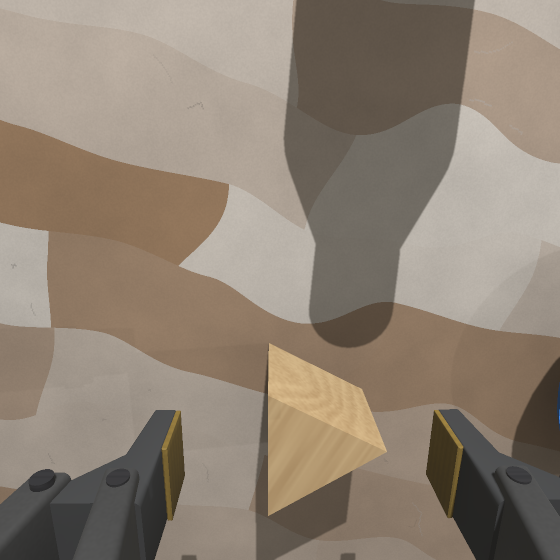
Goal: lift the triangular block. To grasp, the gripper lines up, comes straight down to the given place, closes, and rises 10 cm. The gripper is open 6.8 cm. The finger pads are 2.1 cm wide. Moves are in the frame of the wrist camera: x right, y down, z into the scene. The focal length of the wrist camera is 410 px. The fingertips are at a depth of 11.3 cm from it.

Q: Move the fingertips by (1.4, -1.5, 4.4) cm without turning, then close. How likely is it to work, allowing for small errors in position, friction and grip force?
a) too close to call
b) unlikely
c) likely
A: a

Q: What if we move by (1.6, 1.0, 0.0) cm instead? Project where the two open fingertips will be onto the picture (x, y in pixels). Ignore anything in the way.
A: (241, 481) and (487, 479)

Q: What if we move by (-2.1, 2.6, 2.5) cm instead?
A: (137, 491) and (339, 490)

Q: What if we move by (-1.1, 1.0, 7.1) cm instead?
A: (196, 402) and (348, 401)

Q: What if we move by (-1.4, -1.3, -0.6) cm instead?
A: (122, 403) and (383, 402)
